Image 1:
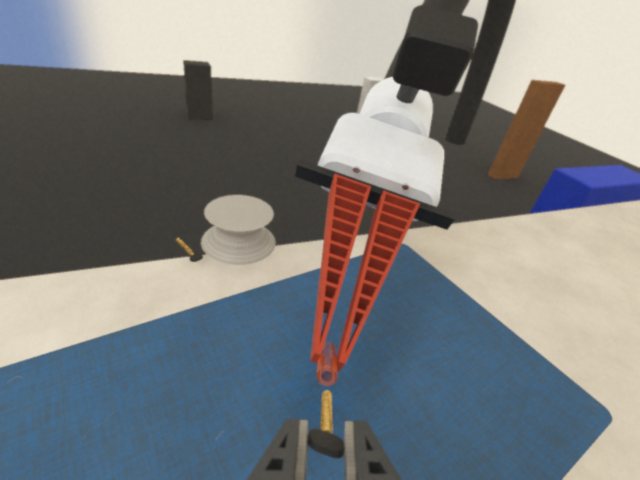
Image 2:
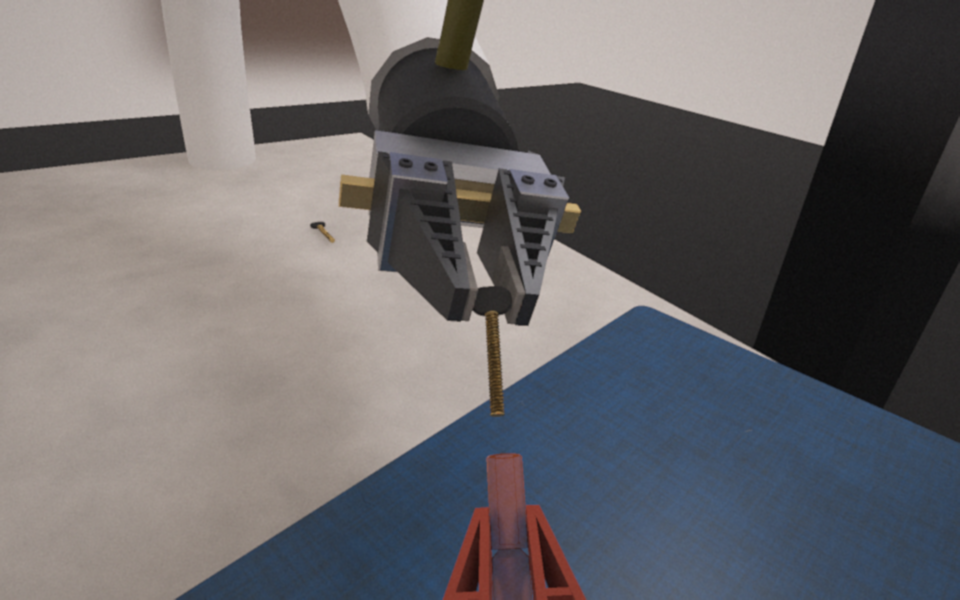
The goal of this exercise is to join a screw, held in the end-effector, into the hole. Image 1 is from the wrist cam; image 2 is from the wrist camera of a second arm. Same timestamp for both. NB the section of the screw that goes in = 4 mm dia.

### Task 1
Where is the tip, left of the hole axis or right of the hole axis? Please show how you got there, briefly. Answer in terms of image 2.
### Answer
Tip at [497, 415], hole at [504, 456]
Gap along the axis ≈ 10.9 mm
Pushed straight in, it lands at [500, 458]
Its miss has a component of 4.2 px left
Scale that way ≈ 3.99 px/mm
Offset = 4.2 / 3.99 = 1.1 mm
=> Left
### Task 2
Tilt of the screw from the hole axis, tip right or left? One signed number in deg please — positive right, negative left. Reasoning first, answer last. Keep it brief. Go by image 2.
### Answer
Tip at [497, 415]
30 mm back along its center line: [491, 310]
If it were straight, that would be at [491, 310]
The difference has a component of 0.0 px right
At about 3.54 px/mm, that's 0.0 / 3.54 = 0.0 mm
Its tail end leans asin(0.0 / 30) = 0° that way
=> 0
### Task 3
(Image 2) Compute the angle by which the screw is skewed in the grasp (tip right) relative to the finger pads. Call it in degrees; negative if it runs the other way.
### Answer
0
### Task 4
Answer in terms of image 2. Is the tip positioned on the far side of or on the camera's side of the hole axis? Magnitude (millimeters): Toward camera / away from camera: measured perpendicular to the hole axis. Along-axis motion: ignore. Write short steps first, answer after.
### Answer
Image 2: tip at [497, 415], hole at [504, 456]
Image 1: tip at [326, 395], hole at [327, 376]
Let g be the gap along the axis, d the offset away from image 2's camera, and s the offset to the right in image 2
s ≈ -1.1 mm
In image 2 it looks 10.3 mm out along the axis: 0.99 g - 0.16 d = 10.3
In image 1 it looks 6.9 mm out along the axis: 0.36 g + 0.89 d - 0.29 s = 6.9
Solving: g = 10.9 mm, d = 3.0 mm
=> Far side, 3.0 mm
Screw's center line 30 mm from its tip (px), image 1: [326, 437]
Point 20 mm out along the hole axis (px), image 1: [326, 397]
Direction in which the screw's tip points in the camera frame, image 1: [0.03, 0.00, 1.00]
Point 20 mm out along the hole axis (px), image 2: [499, 378]
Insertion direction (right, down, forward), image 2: [0.04, 0.91, -0.41]
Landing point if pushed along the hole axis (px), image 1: [327, 383]
